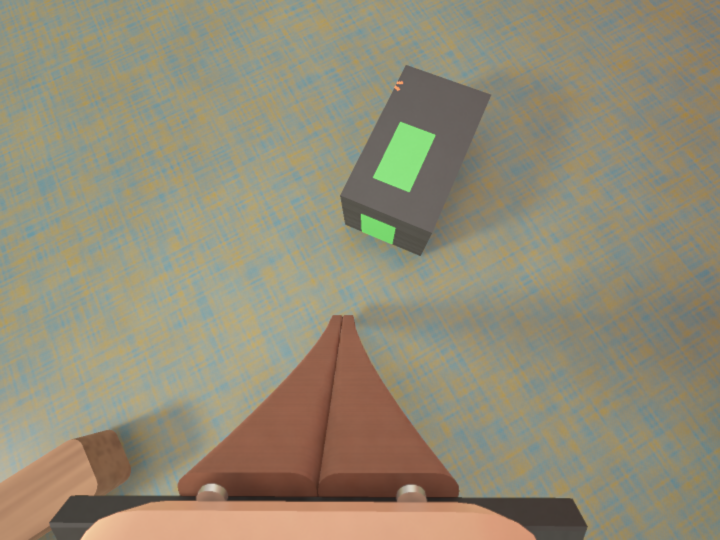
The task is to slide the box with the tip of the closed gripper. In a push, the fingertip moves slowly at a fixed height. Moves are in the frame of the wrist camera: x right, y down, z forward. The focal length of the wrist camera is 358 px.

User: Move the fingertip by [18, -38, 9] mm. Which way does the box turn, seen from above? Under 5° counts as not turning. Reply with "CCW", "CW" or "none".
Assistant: none
